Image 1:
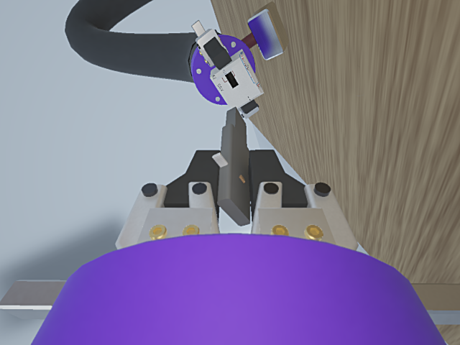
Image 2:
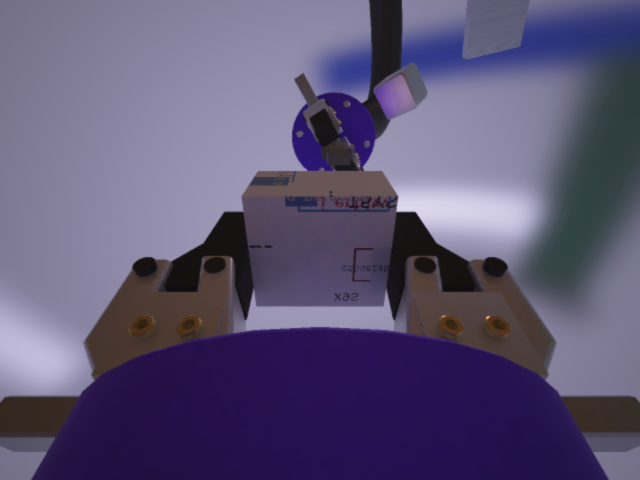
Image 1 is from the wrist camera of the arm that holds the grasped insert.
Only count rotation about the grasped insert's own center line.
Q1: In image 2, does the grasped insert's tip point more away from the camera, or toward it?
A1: Toward
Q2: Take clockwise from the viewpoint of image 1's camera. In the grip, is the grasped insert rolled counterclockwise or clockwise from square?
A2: Counterclockwise
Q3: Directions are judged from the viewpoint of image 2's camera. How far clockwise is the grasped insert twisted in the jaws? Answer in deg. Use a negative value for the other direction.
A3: 29
